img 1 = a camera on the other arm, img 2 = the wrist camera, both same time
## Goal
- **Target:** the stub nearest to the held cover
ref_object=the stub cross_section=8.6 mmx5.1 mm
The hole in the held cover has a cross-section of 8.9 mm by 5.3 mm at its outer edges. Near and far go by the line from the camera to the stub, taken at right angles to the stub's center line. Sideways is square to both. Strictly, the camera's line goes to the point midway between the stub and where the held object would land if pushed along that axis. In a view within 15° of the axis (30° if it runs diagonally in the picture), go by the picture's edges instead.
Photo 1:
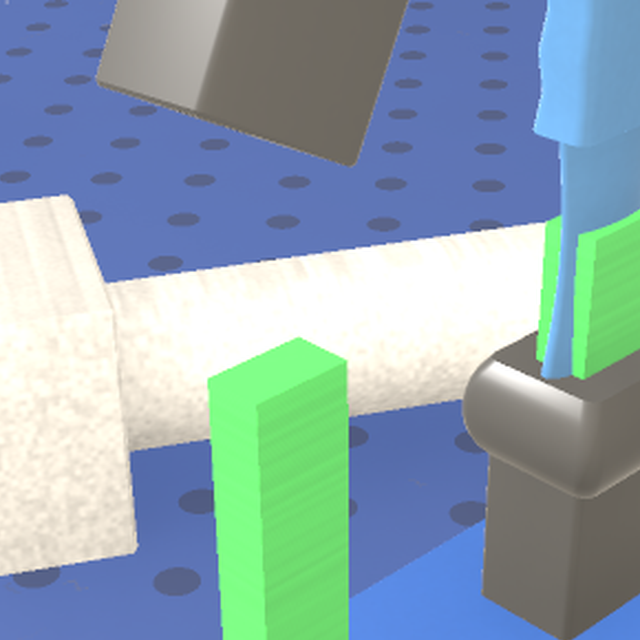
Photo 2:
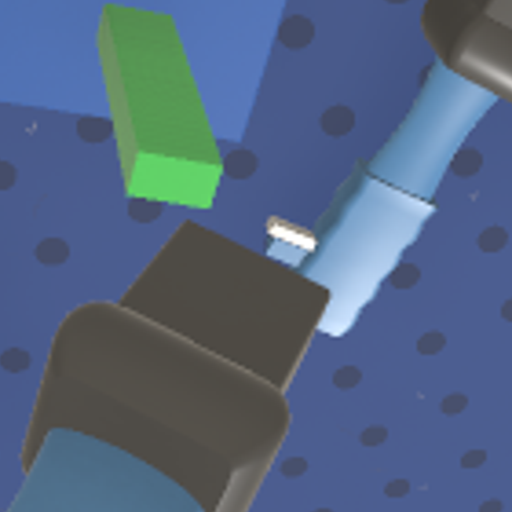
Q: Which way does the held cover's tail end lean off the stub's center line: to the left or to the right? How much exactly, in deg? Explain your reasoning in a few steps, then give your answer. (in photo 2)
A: Leading end at [240, 299]
20 mm back along its center line: [153, 429]
If it were straight, that would be at [282, 461]
The difference has a component of 117.9 px to the left
At about 13.31 px/mm, that's 117.9 / 13.31 = 8.9 mm
Its tail end leans asin(8.9 / 20) = 26° that way, so its leading end points to the right
=> left, 26°
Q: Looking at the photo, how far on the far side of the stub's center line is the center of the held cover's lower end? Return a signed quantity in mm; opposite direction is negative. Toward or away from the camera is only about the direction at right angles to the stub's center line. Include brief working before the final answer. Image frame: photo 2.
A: Photo 2: leading end at [240, 299], stub at [174, 180]
Photo 1: leading end at [226, 127], stub at [278, 369]
Let g be the gap along the axis, d the offset away from photo 2's camera, and s the offset to the right in photo 2
s ≈ 3.1 mm
In photo 2 it looks 11.3 mm out along the axis: 0.53 g + 0.85 d - 0.02 s = 11.3
In photo 1 it looks 15.1 mm out along the axis: 0.87 g + 0.17 d - 0.46 s = 15.1
Solving: g = 18.7 mm, d = 1.7 mm
=> 1.7
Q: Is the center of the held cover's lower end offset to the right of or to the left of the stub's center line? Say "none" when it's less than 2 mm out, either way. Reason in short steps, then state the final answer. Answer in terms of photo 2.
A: Leading end at [240, 299], stub at [174, 180]
Gap along the axis ≈ 18.5 mm
Pushed straight on, it lands at [209, 187]
Its miss has a component of 31.4 px to the right
Scale that way ≈ 10.02 px/mm
Offset = 31.4 / 10.02 = 3.1 mm
=> right
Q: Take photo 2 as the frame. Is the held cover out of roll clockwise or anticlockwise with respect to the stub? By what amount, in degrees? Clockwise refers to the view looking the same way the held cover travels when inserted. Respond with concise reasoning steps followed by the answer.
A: Across its leading end, its midline runs from [168, 263] to [313, 336]
Matched to the stub, that would run from [168, 264] to [313, 335]
So it's rolled about 1° clockwise
=> clockwise, 1°
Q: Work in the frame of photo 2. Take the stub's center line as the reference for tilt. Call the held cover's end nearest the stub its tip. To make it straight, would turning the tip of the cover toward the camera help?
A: Yes
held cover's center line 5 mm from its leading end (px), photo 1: [250, 47]
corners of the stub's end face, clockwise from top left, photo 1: [207, 378], [298, 336], [347, 360], [256, 404]
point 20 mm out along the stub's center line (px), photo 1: [269, 89]
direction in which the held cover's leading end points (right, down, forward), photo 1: [-0.30, 0.93, 0.22]
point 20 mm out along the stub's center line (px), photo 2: [204, 302]
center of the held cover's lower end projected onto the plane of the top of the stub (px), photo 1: [239, 387]
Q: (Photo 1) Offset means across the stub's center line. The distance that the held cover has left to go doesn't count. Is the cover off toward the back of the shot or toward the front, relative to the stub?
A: Toward the front
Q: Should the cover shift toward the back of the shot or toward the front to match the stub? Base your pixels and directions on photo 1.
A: Toward the back
